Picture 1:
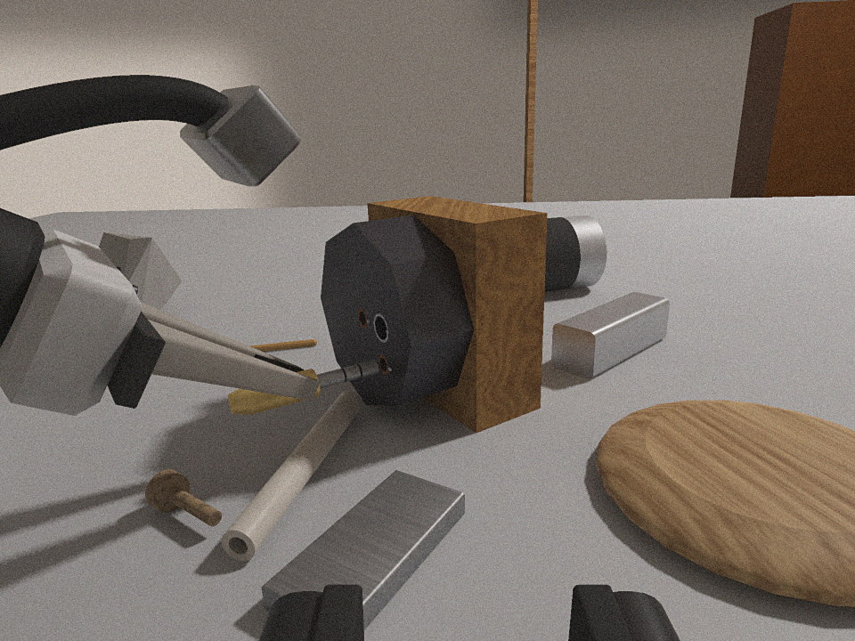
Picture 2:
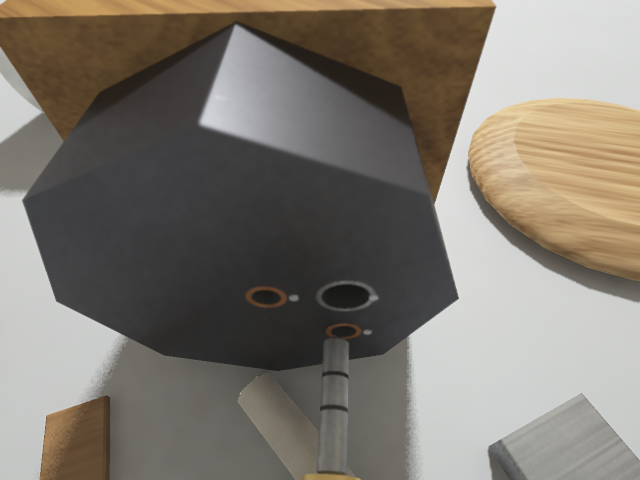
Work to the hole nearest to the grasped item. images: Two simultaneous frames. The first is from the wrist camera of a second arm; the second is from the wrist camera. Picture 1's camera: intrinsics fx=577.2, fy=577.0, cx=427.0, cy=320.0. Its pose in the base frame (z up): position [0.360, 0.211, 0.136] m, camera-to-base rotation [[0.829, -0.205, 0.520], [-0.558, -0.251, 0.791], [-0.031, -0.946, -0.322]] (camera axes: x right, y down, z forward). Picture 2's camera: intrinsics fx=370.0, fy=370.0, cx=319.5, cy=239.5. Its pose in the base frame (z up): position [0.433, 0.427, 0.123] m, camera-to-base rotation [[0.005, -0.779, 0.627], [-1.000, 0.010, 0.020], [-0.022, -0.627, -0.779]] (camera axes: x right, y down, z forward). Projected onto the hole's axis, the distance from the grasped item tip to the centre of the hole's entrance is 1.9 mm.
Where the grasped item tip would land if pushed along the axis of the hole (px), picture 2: (336, 333)
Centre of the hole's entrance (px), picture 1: (383, 364)
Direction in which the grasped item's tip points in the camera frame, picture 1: [0.86, -0.19, 0.47]
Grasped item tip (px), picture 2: (336, 339)
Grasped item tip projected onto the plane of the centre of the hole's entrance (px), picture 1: (381, 365)
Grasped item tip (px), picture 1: (377, 366)
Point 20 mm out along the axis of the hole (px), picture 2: (346, 415)
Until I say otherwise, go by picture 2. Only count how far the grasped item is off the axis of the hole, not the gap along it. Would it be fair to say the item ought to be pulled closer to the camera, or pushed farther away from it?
pulled
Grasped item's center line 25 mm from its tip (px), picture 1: (325, 379)
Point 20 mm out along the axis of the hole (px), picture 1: (343, 376)
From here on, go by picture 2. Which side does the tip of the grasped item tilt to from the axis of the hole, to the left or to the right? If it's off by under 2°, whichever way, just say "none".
Right
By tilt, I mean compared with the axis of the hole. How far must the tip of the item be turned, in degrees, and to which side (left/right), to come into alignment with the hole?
3 degrees, left
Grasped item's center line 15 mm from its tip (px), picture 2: (334, 401)
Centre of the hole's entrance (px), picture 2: (343, 331)
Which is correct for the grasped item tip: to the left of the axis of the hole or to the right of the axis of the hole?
Left
